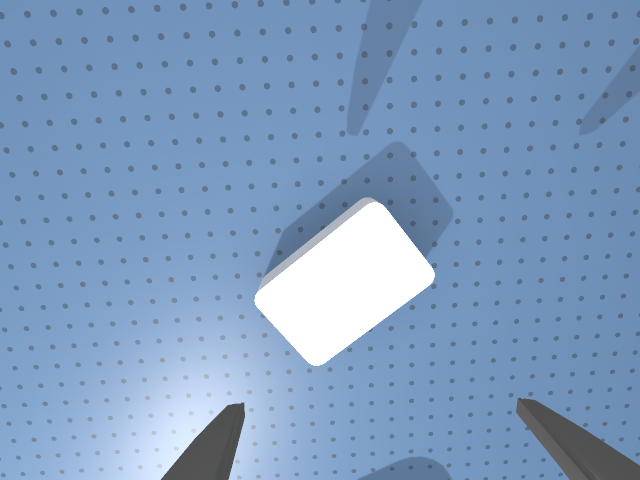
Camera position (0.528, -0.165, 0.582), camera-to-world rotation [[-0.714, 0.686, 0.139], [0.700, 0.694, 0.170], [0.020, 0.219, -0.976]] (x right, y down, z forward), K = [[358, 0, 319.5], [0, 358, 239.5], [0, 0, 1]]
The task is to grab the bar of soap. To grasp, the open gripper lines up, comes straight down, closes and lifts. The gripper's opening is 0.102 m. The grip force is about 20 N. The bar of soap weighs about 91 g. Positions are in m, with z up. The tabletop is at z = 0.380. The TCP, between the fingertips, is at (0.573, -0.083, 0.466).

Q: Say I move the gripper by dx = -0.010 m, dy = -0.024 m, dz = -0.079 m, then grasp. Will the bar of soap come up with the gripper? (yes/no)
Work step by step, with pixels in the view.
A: Open fingertips: (252, 278) and (429, 276)
Their height above the table: 0.006 m
Way in: clear.
The fingers overlap it by 0.018 m from their tips.
Width at the pads: 0.092 m
Once gripped, the pads press on it about 25° from head-on.
Weight: about 91 g
Center of mass: (342, 280), 0.000 m horizontally from the middle of where it's gripped
The pads can hold that.
Answer: yes

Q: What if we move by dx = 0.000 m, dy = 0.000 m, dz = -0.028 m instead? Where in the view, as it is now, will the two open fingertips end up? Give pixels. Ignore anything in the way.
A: (256, 367) and (482, 363)

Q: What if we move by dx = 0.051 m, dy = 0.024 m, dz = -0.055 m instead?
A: (232, 425) and (415, 421)

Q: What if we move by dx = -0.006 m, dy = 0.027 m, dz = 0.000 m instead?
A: (307, 442) and (571, 438)

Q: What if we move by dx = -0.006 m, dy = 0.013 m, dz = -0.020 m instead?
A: (285, 387) and (520, 383)
